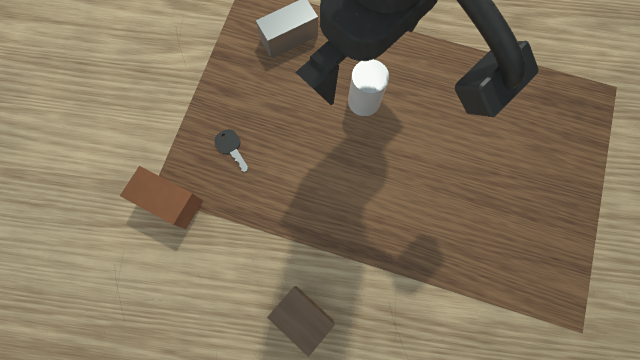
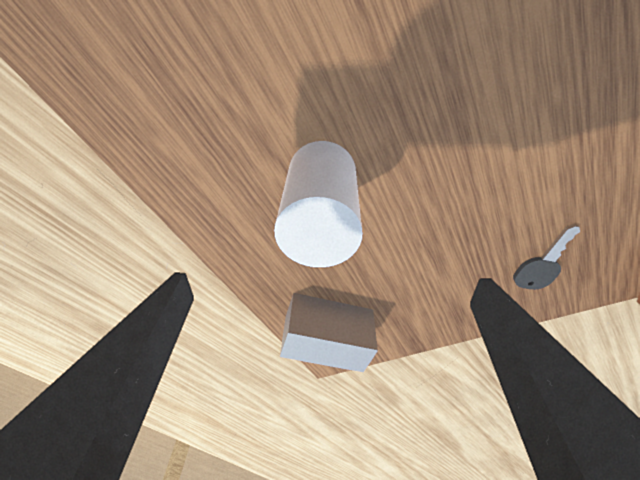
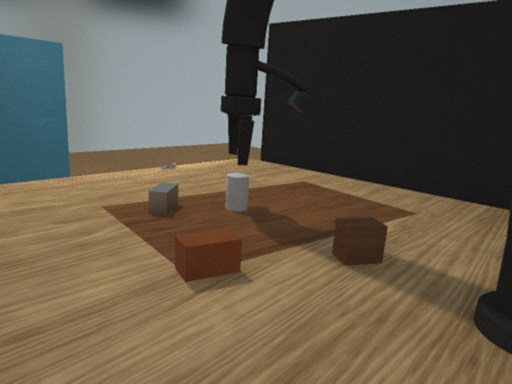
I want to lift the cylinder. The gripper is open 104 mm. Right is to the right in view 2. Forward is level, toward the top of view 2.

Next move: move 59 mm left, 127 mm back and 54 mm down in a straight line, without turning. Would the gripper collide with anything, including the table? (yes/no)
yes
